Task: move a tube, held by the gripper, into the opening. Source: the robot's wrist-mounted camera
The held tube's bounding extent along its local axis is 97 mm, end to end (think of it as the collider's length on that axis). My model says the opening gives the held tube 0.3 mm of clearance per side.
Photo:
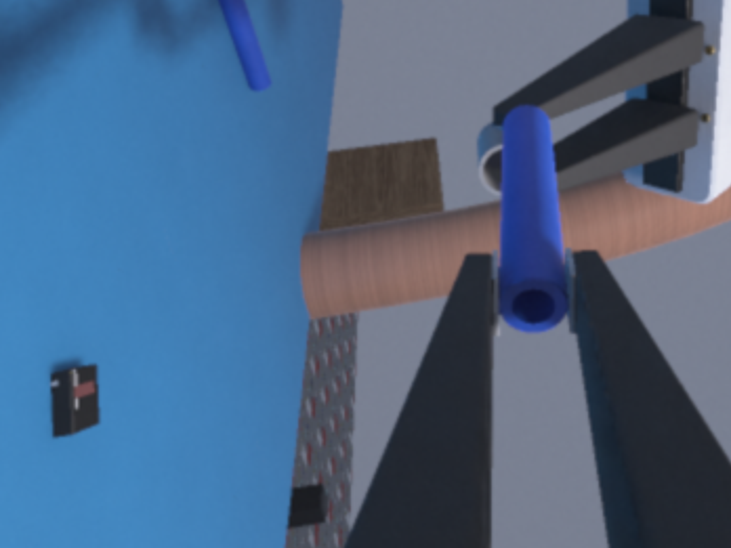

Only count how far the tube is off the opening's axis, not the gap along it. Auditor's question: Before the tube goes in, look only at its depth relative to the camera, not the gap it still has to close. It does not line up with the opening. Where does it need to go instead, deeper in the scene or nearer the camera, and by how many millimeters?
Deeper in the scene, 15.3 mm
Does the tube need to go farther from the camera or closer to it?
Farther from the camera, by 15.3 mm.
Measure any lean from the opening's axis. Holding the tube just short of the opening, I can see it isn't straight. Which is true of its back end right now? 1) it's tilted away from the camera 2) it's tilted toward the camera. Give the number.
1
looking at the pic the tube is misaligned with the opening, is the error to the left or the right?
to the right
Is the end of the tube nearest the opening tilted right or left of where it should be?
right
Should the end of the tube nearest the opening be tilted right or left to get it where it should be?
left
